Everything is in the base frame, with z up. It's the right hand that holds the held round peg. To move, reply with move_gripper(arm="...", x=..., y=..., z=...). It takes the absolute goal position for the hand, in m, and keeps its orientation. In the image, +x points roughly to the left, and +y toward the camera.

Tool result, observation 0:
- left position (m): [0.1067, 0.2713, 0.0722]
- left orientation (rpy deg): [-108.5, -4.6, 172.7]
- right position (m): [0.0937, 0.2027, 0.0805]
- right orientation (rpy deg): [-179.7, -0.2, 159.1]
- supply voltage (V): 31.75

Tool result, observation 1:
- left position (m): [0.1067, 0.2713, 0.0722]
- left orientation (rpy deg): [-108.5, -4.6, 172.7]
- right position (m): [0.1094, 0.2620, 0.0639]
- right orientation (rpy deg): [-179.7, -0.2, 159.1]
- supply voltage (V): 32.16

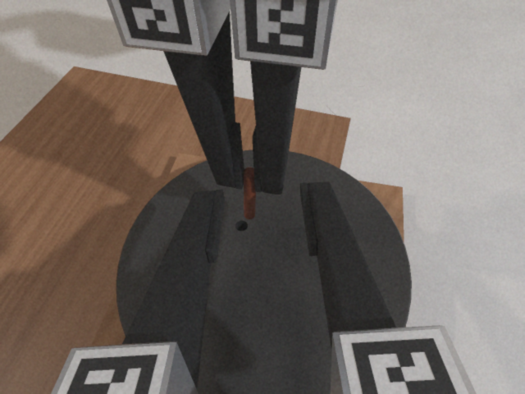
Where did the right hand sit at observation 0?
[0.0937, 0.2027, 0.0805]
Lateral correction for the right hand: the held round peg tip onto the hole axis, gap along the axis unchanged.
move_gripper(arm="right", x=0.1127, y=0.2567, z=0.0639)
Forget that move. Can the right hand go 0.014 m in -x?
move_gripper(arm="right", x=0.0954, y=0.2620, z=0.0639)
